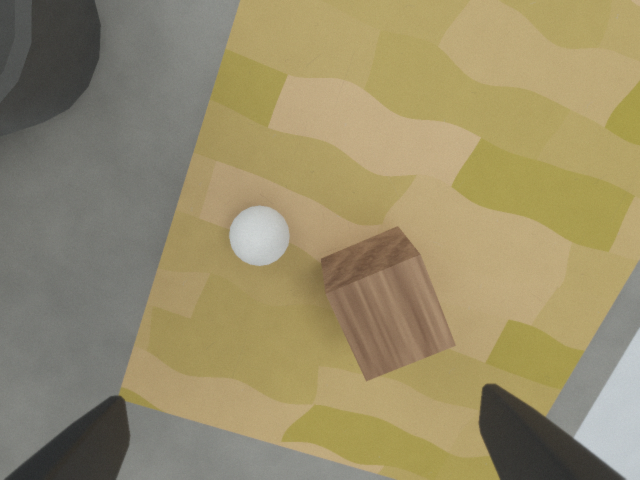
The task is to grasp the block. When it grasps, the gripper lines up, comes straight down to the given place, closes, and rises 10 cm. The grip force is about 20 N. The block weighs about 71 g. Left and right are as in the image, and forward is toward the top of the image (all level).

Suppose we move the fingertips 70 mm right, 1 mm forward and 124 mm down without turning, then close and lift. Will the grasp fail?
Yes
